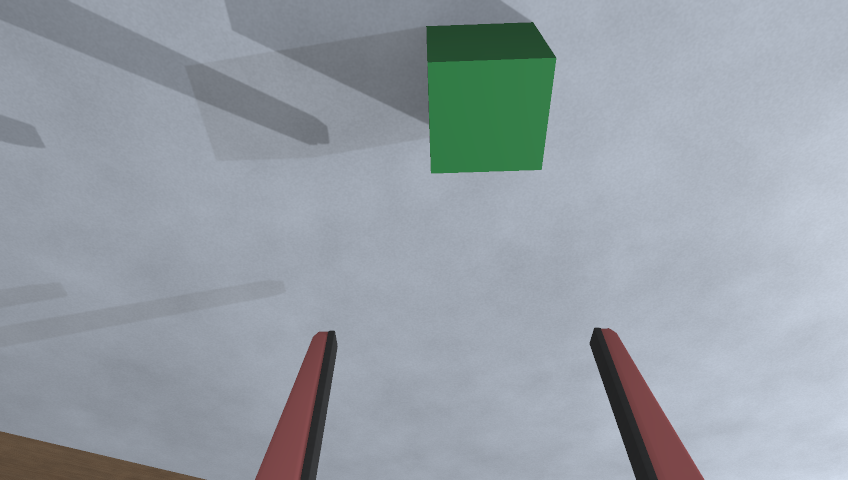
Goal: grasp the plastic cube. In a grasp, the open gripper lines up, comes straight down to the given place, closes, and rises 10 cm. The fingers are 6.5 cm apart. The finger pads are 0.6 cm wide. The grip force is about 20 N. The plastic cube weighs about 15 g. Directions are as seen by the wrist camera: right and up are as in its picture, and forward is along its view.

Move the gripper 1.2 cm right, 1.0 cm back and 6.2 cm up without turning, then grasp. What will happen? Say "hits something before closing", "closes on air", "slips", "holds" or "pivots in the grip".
holds

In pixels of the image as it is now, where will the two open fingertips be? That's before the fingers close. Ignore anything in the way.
(382, 82) and (659, 79)

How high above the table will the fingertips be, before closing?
1.0 cm

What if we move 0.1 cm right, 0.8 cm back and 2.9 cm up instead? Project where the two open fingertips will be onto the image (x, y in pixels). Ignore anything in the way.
(334, 222) and (605, 219)
